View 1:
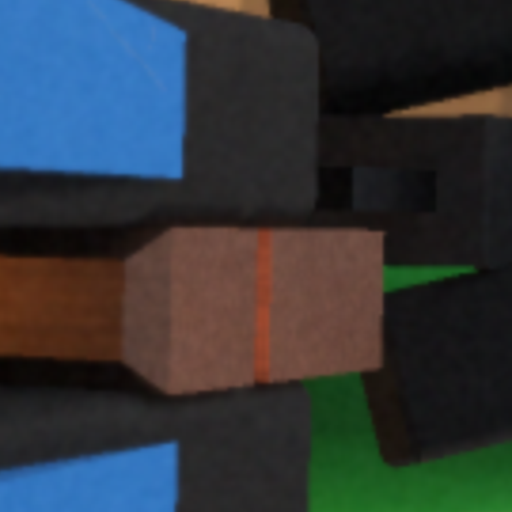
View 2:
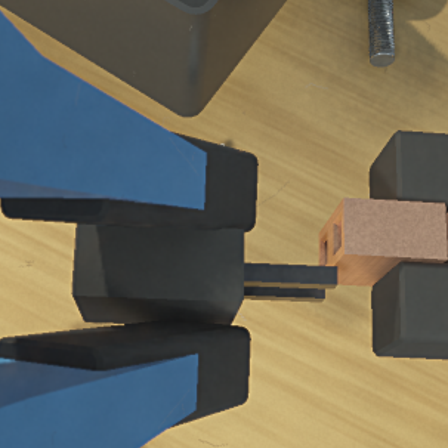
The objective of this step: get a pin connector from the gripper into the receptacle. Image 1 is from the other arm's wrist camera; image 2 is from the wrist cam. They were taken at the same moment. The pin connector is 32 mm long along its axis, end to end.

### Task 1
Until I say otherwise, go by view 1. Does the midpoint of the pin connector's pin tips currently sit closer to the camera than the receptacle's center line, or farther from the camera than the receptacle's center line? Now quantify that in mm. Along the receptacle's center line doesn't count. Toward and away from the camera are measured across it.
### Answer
Closer, 0.5 mm
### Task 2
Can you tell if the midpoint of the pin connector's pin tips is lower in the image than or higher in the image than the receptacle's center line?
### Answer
Higher
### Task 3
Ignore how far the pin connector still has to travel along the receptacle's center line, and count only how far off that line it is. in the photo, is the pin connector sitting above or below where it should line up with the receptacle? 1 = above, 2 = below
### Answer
1
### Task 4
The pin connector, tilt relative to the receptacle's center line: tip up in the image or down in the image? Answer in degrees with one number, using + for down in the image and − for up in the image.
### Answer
1
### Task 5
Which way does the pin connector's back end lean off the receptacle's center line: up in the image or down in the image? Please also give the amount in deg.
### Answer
Up, 1°
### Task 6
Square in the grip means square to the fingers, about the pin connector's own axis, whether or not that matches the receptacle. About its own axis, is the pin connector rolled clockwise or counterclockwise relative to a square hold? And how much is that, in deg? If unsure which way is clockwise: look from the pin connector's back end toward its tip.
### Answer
Counterclockwise, 16°
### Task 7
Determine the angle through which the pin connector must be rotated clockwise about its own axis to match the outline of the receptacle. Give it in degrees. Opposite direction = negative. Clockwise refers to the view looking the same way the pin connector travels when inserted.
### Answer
-1
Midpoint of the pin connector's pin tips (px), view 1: (265, 188)
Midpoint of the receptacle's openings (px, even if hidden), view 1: (255, 294)
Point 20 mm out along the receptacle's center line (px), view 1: (402, 287)
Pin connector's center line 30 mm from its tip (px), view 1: (464, 194)
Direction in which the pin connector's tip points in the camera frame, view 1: [-0.44, 0.03, -0.90]
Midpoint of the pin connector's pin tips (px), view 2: (329, 285)
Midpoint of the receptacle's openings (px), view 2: (330, 243)
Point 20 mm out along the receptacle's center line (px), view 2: (179, 234)
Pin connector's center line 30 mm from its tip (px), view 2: (98, 276)
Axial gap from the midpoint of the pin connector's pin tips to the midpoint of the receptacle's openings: 0.2 mm
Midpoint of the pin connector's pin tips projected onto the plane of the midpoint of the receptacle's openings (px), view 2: (331, 285)
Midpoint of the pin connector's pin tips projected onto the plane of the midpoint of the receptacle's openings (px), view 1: (263, 188)
